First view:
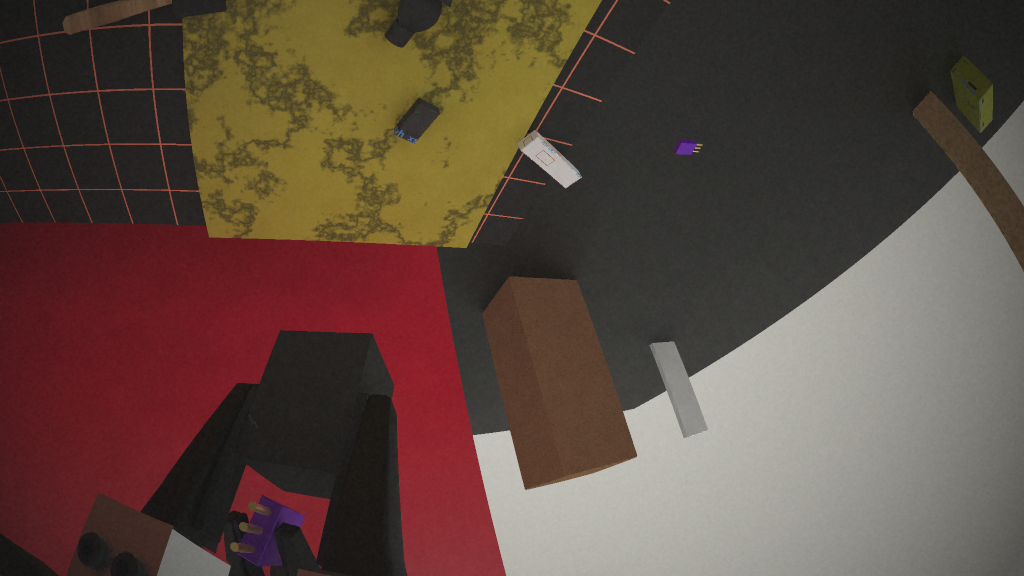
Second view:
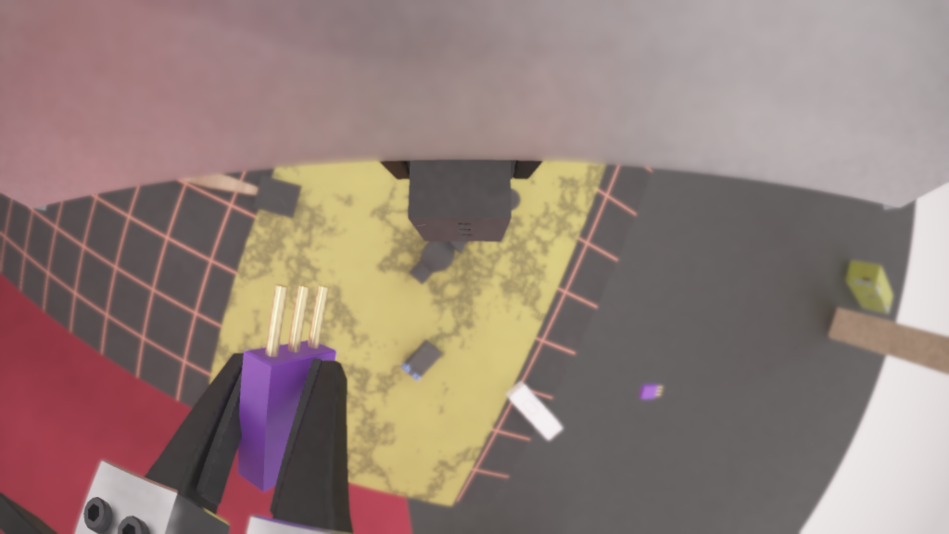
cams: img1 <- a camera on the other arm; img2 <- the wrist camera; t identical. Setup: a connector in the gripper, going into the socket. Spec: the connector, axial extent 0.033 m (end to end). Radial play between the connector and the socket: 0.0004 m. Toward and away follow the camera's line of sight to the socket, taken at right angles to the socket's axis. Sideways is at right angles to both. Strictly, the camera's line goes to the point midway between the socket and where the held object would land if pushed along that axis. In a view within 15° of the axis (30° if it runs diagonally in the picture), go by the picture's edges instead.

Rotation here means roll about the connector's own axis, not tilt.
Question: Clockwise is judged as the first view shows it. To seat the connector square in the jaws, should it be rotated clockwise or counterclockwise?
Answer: counterclockwise
